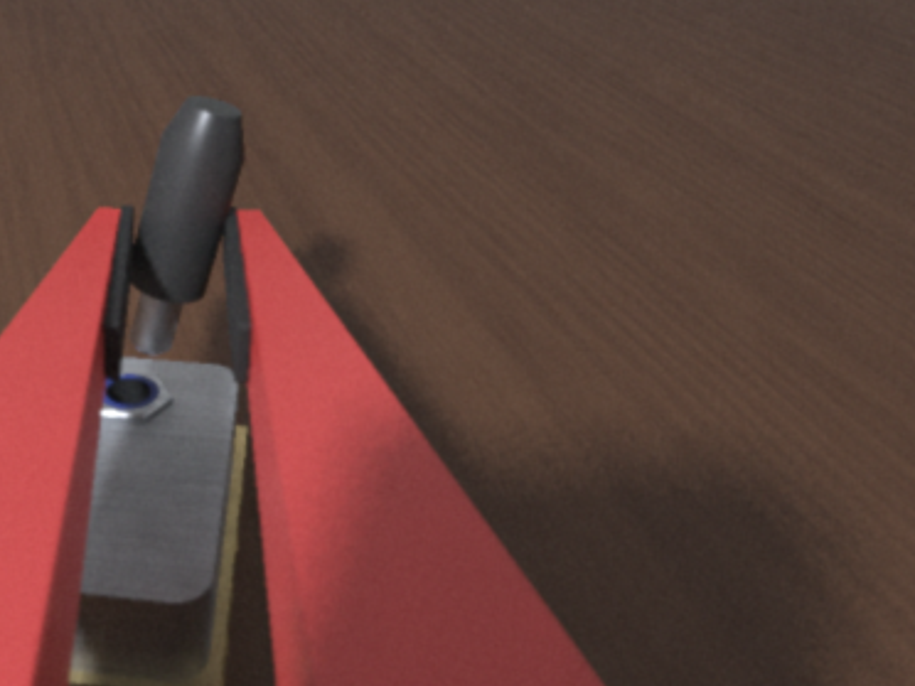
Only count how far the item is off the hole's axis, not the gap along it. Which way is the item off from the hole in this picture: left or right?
right
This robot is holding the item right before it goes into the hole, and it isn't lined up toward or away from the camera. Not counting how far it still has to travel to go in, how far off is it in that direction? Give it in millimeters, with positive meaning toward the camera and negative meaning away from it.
-2.5 mm
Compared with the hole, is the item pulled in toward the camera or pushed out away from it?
Pushed out
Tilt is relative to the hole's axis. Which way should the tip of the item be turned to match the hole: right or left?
Right
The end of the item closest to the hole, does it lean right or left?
It leans left.
